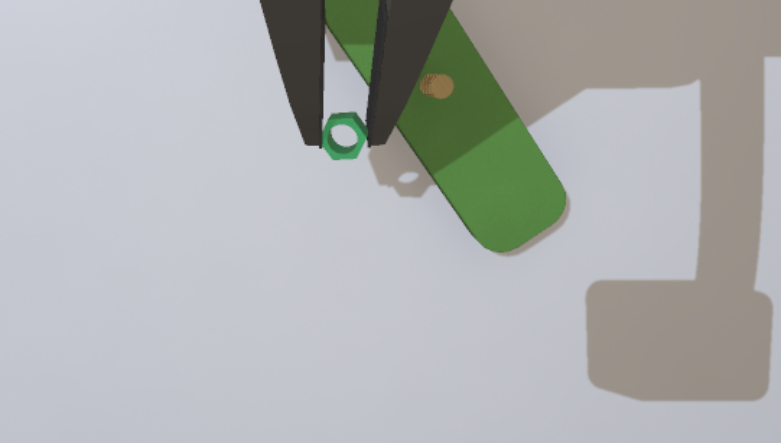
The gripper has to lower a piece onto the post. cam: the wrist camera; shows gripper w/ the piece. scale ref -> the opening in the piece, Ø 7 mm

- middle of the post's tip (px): (442, 86)
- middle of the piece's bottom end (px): (346, 132)
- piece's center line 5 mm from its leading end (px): (342, 139)
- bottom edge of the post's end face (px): (441, 98)
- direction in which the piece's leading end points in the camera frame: [0.22, -0.46, 0.86]
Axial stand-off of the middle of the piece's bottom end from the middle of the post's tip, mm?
Can't tell exactly from nearly end-on: about 3 to 20 mm. A look from the side would settle it.
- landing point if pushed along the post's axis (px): (343, 127)
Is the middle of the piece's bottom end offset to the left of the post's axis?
yes
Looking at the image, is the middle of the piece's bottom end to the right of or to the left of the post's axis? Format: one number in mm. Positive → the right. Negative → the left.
-24.2
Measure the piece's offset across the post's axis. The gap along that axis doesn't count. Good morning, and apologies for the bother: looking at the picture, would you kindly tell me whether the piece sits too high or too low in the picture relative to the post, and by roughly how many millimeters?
Too low, by 9.9 mm
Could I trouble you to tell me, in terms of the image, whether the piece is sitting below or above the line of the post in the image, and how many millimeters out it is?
Below, 9.9 mm
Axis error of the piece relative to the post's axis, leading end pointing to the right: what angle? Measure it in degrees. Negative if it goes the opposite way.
13
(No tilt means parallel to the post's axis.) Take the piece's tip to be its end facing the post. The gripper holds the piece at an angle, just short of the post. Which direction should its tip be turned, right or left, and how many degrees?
Left, 13 degrees
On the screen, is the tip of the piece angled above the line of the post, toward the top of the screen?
Yes
